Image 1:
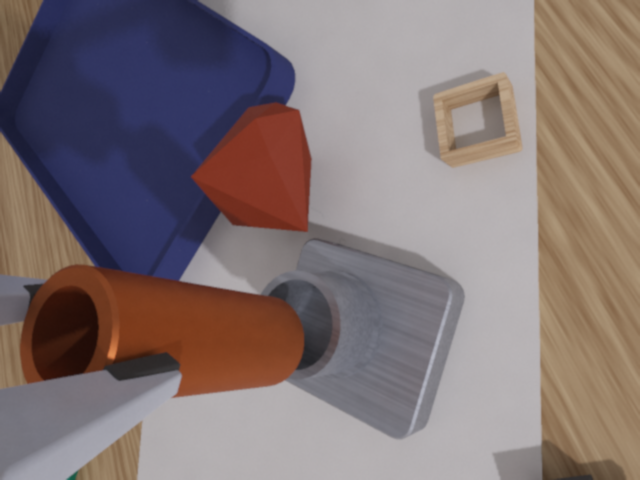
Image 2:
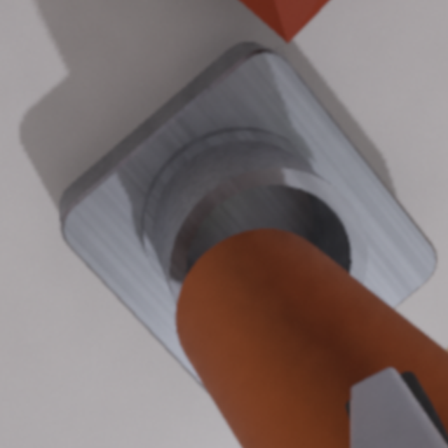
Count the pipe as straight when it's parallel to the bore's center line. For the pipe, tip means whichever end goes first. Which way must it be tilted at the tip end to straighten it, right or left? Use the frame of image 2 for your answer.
right
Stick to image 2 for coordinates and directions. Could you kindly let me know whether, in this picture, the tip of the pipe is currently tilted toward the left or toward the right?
The tip is tilted toward the left.
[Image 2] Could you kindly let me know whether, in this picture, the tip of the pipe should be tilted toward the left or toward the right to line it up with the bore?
The tip should be tilted toward the right.
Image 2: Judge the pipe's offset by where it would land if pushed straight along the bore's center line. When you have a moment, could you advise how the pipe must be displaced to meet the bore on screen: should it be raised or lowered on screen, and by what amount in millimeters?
Raised, 3.2 mm
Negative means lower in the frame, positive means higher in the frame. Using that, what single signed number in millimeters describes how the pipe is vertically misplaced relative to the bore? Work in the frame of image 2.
-3.2 mm
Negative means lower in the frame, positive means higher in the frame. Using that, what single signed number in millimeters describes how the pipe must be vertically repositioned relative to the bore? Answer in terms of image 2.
+3.2 mm
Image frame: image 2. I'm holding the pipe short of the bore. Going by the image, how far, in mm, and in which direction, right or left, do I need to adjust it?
5.4 mm, right
